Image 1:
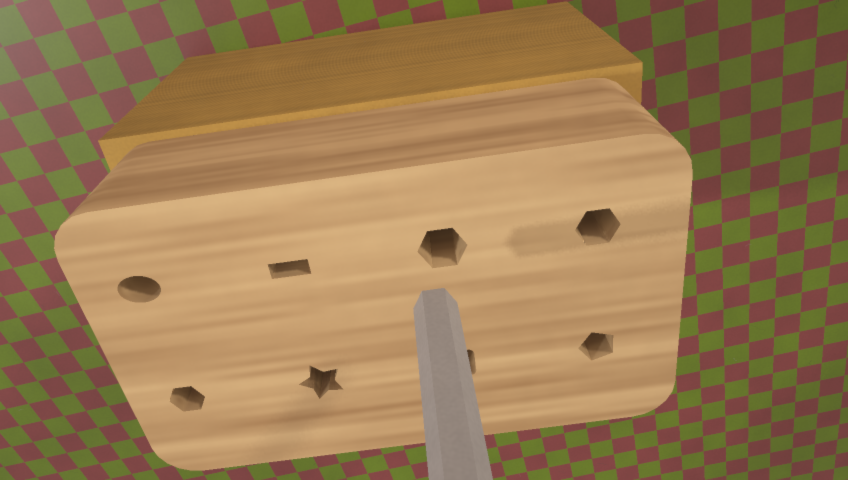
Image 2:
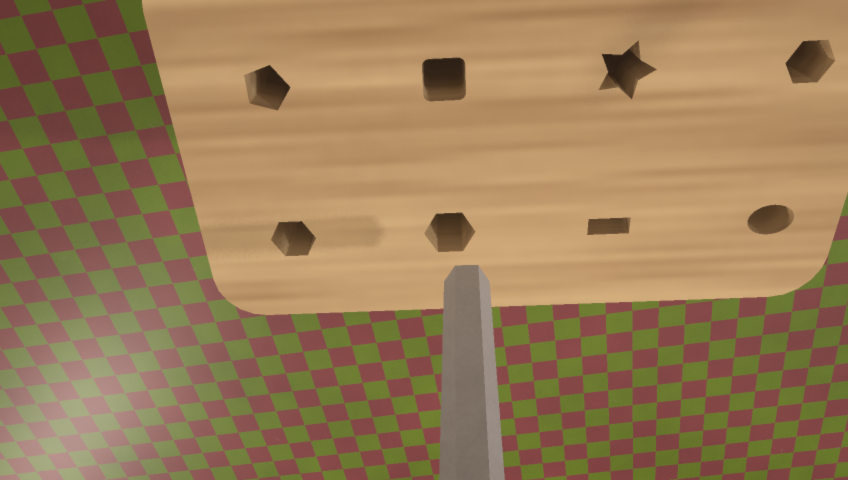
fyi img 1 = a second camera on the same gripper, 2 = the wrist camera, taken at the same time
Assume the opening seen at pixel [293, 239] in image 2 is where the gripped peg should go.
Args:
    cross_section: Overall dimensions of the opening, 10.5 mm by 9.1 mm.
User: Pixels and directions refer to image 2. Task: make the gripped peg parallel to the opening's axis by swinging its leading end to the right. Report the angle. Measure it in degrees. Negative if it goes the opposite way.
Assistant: -1
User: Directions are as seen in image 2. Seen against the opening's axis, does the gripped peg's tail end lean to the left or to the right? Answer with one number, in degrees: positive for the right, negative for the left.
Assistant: -1
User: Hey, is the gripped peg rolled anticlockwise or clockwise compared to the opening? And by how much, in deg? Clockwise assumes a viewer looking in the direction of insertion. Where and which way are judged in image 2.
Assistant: 1° clockwise
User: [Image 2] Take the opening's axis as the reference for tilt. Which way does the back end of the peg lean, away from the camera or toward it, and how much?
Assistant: Away from the camera, 2 degrees.
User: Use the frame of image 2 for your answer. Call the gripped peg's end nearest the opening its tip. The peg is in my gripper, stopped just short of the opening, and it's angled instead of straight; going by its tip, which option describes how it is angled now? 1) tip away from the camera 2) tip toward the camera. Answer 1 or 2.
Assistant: 2
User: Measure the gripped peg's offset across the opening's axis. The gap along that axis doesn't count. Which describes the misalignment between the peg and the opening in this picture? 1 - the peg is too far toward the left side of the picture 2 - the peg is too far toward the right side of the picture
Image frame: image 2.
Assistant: 2
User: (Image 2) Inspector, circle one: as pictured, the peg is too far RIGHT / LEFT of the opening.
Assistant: Right
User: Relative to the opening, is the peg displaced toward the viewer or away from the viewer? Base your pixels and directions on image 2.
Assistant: Toward the viewer
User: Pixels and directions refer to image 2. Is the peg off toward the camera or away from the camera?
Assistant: toward the camera
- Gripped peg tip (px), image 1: x=435, y=305
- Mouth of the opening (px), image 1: x=597, y=227
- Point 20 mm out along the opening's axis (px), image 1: x=624, y=275
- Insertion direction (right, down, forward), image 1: [-0.04, -0.50, 0.86]
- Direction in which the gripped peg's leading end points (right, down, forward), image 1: [-0.07, -0.47, 0.88]
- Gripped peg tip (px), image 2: x=466, y=281
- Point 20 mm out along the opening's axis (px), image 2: x=275, y=289
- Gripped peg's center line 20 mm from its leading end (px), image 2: x=468, y=350
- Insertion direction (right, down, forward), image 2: [0.01, -0.51, 0.86]
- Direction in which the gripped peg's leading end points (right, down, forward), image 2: [0.04, -0.54, 0.84]
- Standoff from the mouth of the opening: 21 mm
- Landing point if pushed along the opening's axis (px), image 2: x=462, y=229
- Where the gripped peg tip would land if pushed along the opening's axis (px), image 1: x=430, y=252
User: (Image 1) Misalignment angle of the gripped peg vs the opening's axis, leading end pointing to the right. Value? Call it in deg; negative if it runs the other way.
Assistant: -2
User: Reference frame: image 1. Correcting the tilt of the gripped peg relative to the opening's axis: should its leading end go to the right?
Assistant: Yes
